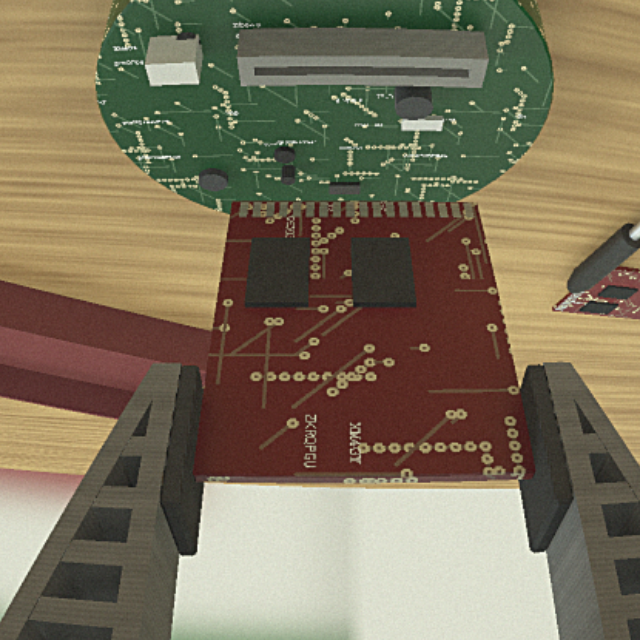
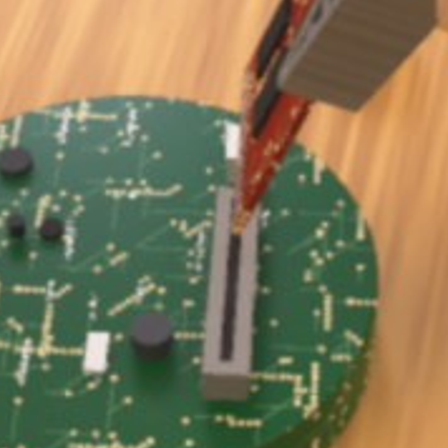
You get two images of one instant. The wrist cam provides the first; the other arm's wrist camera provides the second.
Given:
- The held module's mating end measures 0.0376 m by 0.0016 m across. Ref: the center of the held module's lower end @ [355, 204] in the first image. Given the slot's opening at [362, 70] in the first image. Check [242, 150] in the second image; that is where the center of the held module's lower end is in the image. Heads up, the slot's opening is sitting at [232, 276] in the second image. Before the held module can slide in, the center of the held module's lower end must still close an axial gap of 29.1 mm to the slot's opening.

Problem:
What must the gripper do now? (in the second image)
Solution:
Tilt the held module's tail end 21 deg to the left, pivoting on its leading end. Move the held module 0.0018 m to the left and 0.0019 m toward the viewer. Then push it straight in.
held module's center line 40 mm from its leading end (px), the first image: [363, 417]
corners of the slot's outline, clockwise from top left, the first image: [253, 67], [471, 69], [469, 77], [254, 75]
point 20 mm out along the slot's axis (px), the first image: [366, 162]
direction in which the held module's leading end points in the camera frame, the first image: [0.00, -0.71, 0.70]
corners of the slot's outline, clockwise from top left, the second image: [232, 197], [244, 198], [232, 361], [219, 361]
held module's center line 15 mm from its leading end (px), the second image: [275, 88]
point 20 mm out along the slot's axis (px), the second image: [231, 197]
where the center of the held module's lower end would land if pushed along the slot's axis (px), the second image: [242, 268]
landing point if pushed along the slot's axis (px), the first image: [351, 64]
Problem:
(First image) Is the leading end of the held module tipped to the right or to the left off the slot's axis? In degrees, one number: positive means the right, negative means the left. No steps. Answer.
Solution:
-1
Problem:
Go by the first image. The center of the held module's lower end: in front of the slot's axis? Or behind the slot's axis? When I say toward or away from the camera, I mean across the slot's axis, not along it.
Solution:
in front
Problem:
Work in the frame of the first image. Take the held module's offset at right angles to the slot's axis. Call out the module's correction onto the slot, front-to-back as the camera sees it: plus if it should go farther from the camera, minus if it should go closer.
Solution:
+1.8 mm
